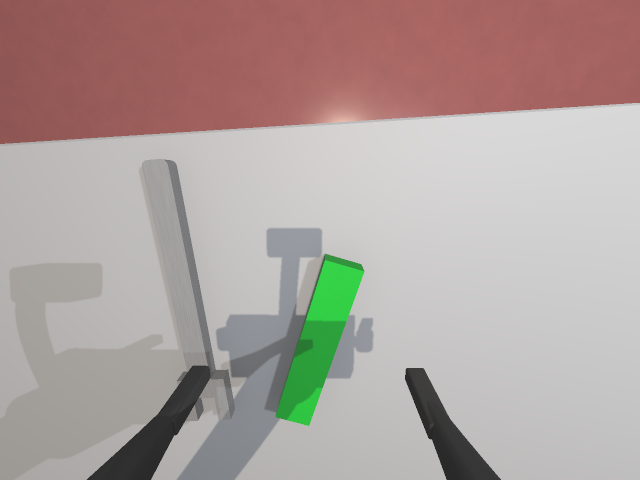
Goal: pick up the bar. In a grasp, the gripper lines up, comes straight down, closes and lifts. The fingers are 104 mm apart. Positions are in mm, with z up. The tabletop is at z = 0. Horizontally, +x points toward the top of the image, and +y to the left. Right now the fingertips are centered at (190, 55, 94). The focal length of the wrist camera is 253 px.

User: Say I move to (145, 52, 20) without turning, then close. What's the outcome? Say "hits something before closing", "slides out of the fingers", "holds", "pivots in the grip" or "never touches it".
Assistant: never touches it

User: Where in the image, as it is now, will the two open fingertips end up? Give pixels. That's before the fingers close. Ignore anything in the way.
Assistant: (257, 353) and (378, 354)

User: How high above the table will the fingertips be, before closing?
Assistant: 20 mm

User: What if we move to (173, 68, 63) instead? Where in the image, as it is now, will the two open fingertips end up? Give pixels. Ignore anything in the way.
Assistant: (215, 359) and (369, 361)

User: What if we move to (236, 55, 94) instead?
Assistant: (201, 292) and (412, 293)

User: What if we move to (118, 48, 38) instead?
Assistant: (257, 396) and (385, 398)

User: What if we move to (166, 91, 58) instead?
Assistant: (185, 362) and (333, 363)

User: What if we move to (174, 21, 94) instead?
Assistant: (273, 398) and (464, 400)

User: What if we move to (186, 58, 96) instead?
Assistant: (205, 380) and (400, 383)

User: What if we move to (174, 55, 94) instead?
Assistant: (213, 396) and (402, 399)

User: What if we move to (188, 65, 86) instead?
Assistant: (200, 364) and (382, 366)
